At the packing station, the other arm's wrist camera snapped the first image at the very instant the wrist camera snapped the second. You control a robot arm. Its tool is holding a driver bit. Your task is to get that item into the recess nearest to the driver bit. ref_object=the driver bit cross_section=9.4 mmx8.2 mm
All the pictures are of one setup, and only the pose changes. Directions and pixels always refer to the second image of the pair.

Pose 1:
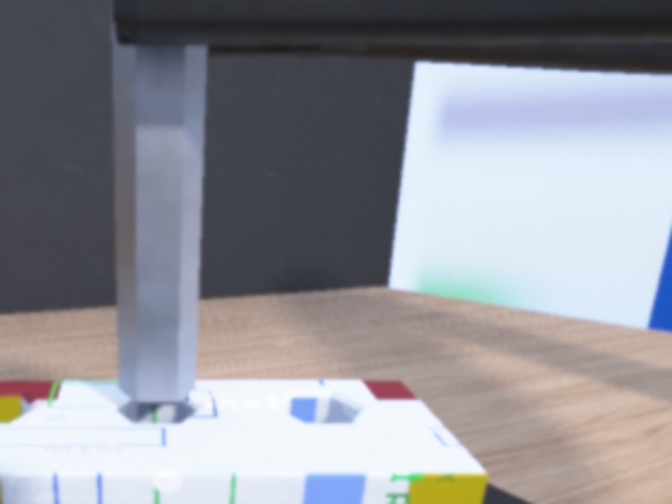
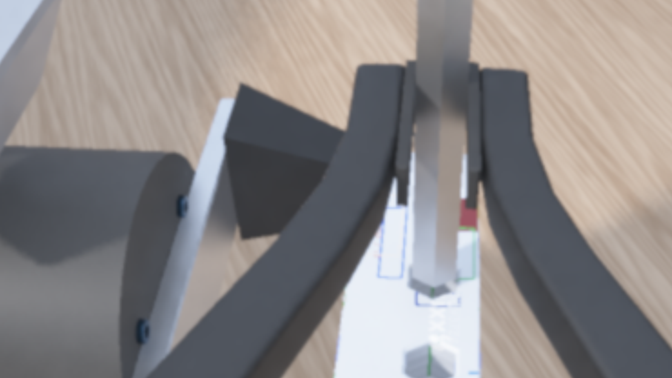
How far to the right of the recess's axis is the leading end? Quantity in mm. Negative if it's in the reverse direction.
0

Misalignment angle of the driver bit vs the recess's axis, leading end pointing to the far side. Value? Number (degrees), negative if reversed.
0
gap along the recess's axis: 2 mm

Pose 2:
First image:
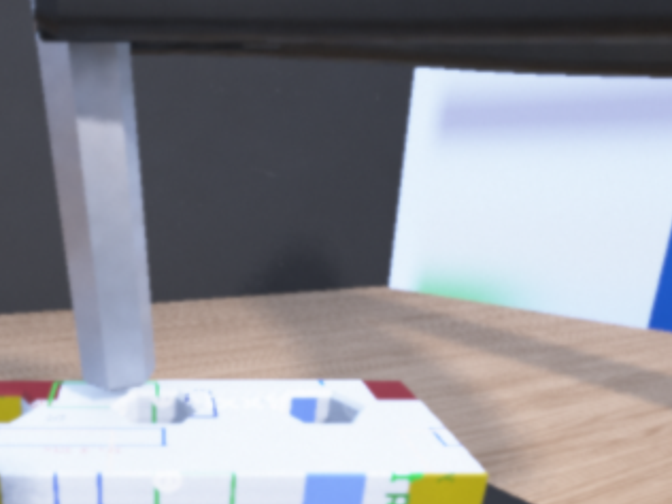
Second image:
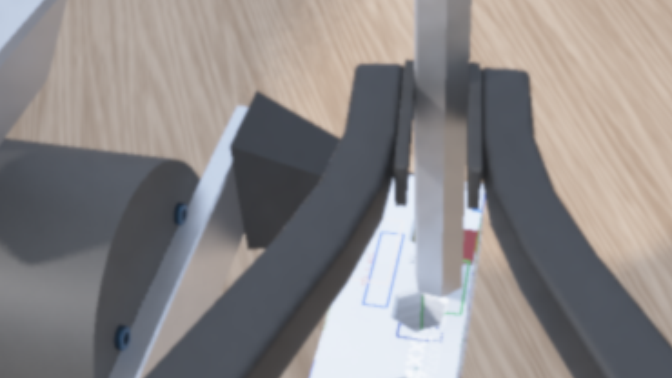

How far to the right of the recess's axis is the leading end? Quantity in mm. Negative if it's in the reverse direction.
3

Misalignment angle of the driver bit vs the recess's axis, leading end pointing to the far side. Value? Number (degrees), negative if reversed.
-5
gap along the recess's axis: 3 mm

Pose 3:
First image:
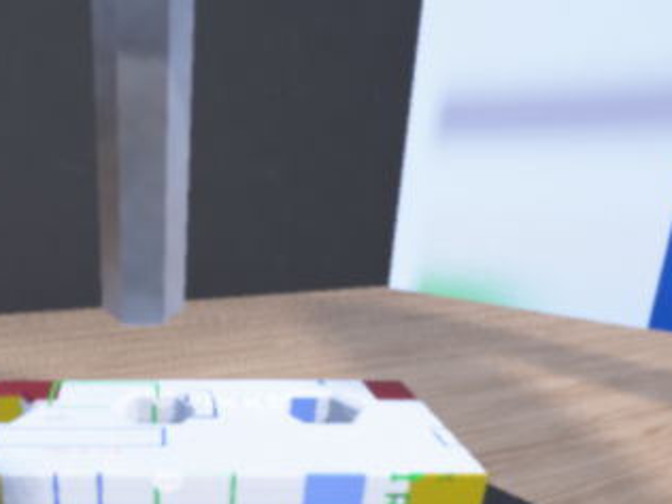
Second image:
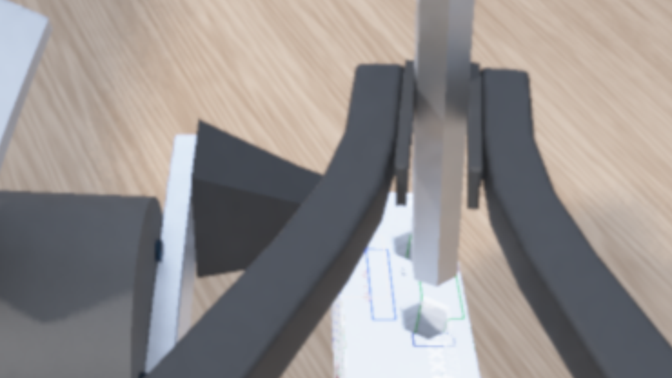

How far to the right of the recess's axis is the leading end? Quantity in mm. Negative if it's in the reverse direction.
0

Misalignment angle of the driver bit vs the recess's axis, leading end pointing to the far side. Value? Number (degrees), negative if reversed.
2
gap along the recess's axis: 12 mm

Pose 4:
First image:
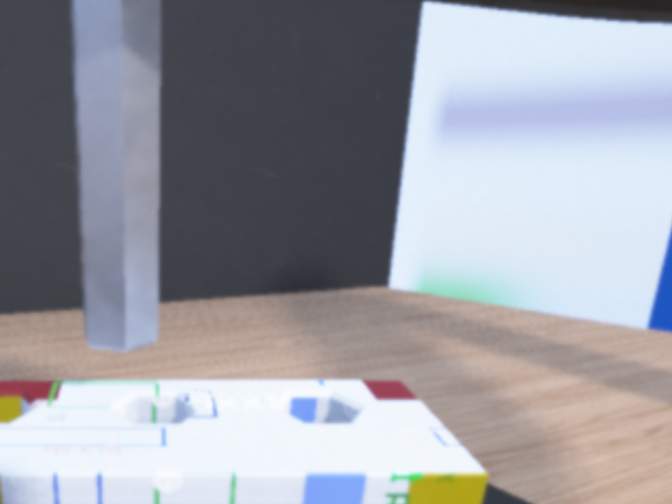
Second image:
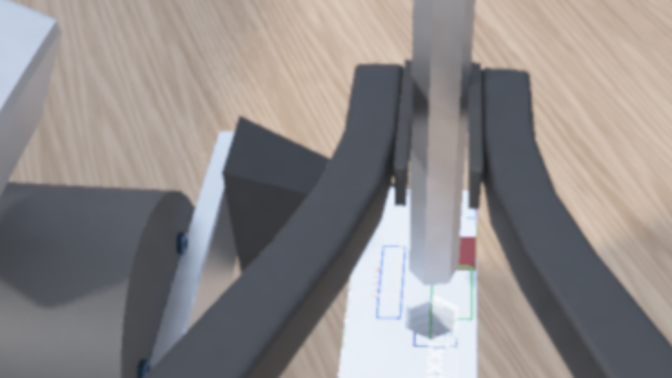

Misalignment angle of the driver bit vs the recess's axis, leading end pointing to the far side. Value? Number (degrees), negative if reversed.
0
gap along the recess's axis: 9 mm

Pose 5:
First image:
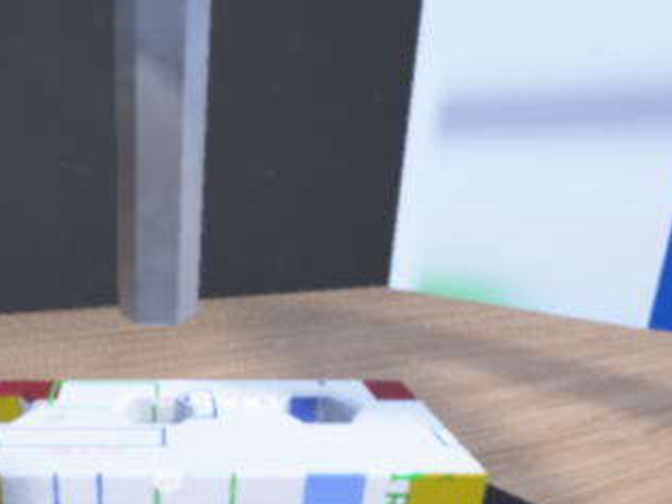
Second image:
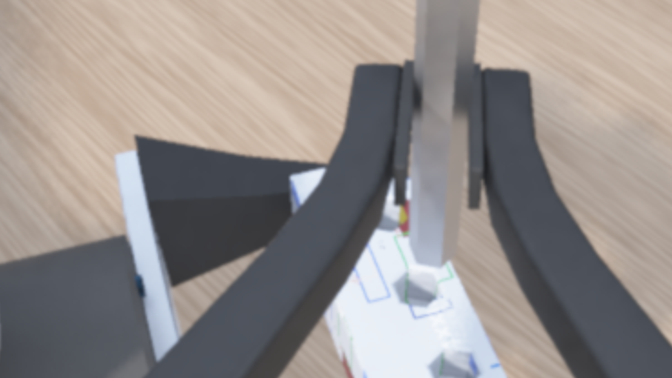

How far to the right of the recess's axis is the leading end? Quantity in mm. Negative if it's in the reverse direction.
2

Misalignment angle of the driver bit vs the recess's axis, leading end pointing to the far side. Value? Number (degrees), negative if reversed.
1
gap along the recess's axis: 11 mm

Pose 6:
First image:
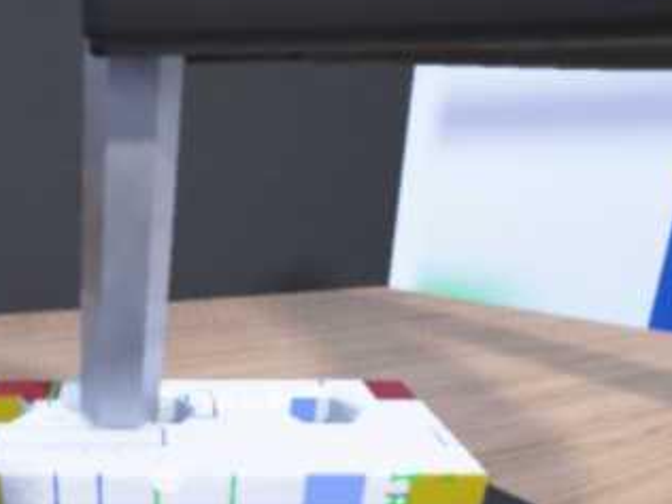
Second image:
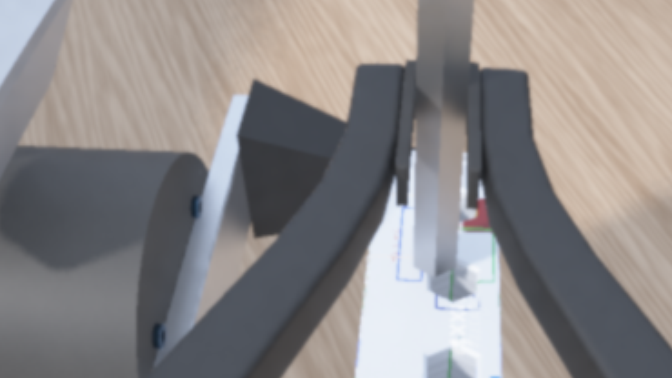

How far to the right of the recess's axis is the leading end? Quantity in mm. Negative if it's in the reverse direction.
-4

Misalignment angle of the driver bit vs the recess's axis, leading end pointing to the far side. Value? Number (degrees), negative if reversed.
3
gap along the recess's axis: 0 mm
